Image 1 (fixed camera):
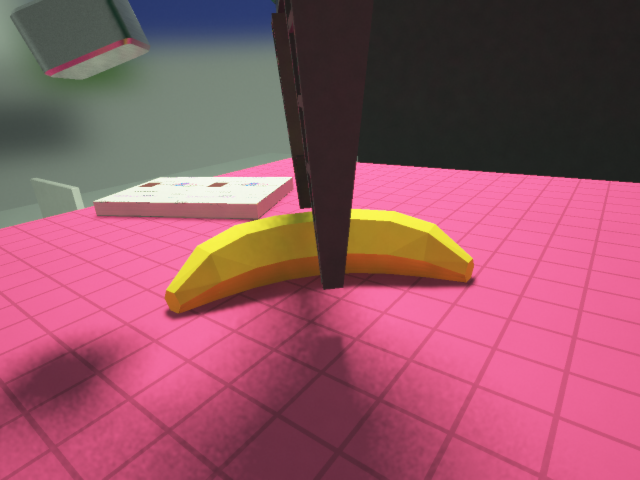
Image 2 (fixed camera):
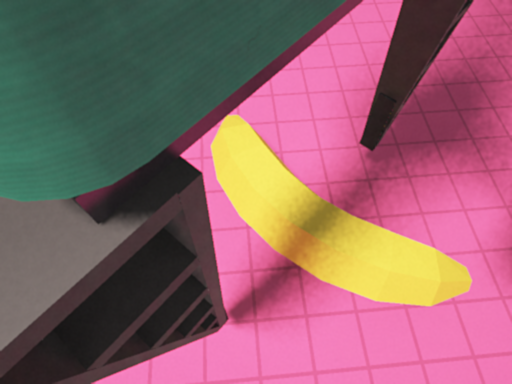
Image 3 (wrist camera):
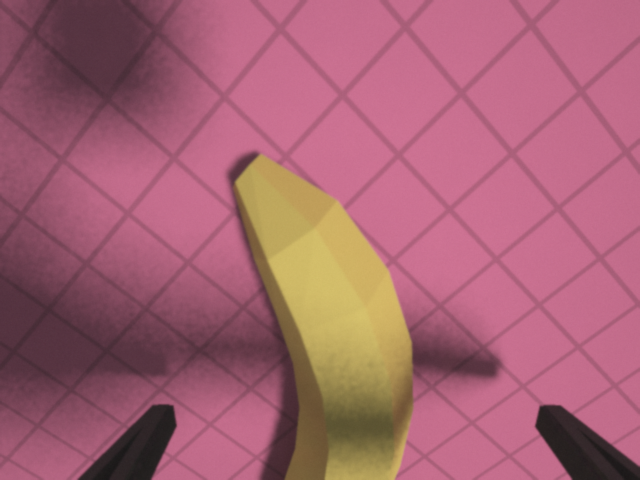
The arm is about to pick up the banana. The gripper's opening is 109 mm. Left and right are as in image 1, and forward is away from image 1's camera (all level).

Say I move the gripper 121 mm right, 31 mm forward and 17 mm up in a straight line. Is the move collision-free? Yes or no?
Yes
